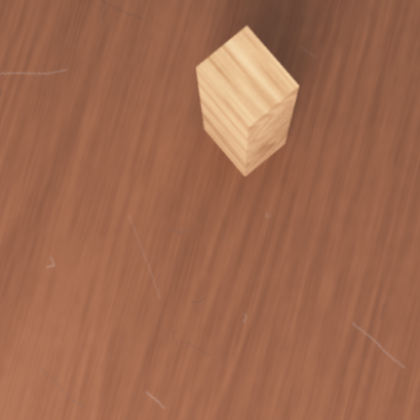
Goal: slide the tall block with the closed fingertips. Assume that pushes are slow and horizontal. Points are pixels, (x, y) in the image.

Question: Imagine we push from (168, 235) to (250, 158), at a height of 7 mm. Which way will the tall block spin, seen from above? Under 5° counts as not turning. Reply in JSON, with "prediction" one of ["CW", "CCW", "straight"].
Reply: {"prediction": "CCW"}
